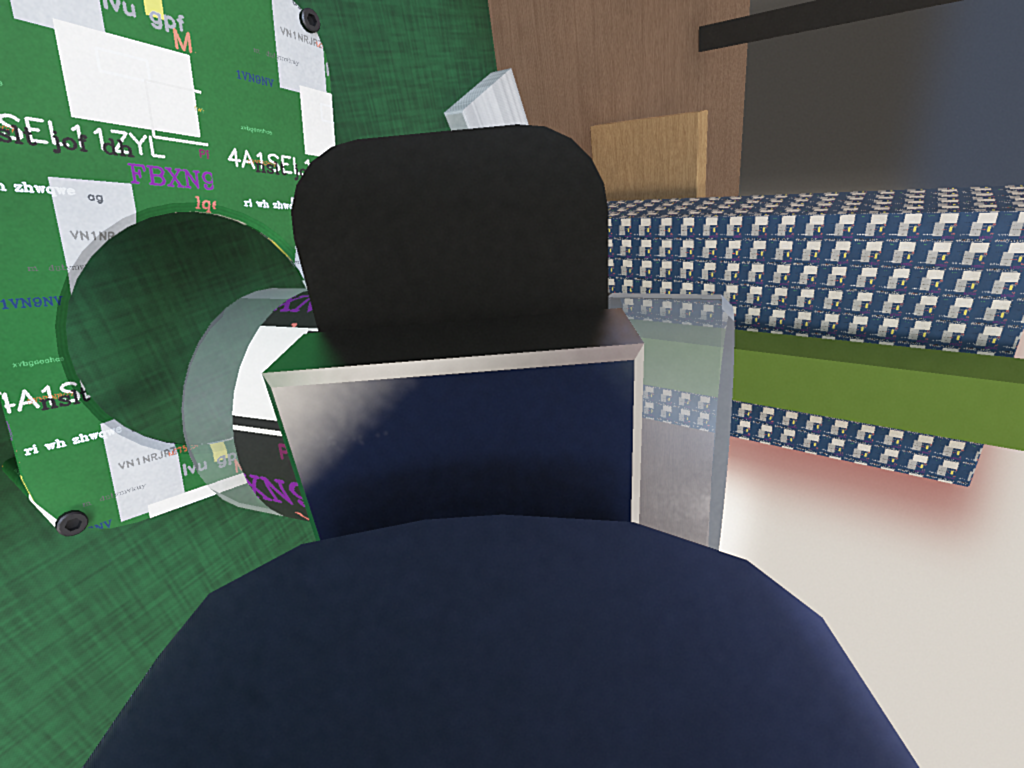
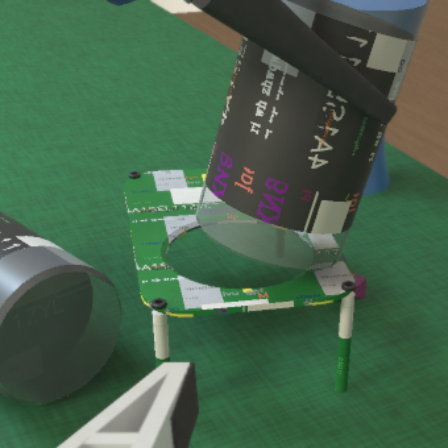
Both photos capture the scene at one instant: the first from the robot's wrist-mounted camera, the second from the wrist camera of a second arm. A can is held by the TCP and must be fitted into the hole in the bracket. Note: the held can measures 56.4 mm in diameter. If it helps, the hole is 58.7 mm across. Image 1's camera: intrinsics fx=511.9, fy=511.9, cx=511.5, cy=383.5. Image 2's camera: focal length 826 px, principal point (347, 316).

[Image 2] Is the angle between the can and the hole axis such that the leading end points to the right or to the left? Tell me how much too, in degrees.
Left, 15.3°
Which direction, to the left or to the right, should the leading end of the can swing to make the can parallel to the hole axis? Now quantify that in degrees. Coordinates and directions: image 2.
Right, 15.3°
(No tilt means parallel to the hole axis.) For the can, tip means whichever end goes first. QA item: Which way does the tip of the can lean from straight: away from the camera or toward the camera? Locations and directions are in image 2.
The tip leans 4.9° toward the camera.
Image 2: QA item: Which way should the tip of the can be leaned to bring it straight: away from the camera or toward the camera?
The tip should be leaned 4.9° away from the camera.
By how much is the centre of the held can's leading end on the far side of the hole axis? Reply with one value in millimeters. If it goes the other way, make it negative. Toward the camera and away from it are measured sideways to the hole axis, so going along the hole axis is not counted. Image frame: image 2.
-15
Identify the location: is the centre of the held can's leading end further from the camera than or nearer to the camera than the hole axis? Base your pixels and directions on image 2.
Nearer
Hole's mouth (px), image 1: (216, 333)
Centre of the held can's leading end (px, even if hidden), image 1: (278, 398)
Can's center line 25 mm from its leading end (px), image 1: (359, 407)
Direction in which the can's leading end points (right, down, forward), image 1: [-0.94, -0.07, 0.34]
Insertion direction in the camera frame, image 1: [-0.81, -0.17, 0.57]
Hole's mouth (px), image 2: (240, 249)
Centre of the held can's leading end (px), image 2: (268, 238)
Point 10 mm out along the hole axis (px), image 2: (240, 226)
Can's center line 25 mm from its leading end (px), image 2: (287, 176)
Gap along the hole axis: 13 mm
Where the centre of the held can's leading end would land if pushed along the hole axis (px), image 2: (267, 267)
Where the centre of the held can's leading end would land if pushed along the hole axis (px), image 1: (253, 389)
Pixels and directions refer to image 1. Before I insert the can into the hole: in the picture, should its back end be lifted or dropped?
Dropped
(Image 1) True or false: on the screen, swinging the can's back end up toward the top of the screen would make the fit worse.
True
